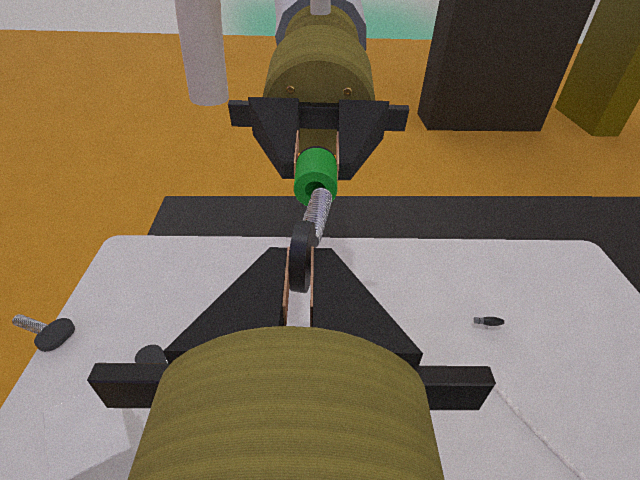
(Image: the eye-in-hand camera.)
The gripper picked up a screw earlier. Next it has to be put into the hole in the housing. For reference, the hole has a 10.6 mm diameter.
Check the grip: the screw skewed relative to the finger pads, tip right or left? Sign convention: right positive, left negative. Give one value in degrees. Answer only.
11

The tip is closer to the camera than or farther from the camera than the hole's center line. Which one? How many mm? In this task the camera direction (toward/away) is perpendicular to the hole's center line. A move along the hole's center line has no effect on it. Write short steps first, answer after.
Tip at (322, 196), hole at (315, 190)
Gap along the axis ≈ 12.5 mm
Pushed straight in, it lands at (322, 181)
Its miss has a component of 8.9 px closer to the camera
Scale that way ≈ 1.71 px/mm
Offset = 8.9 / 1.71 = 5.2 mm
Final answer: closer, 5.2 mm
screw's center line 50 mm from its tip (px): (298, 272)
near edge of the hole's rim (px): (315, 181)
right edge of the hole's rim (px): (326, 190)
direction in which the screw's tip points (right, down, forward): [0.18, -0.65, 0.74]
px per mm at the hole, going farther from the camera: 1.7
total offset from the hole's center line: 6.2 mm
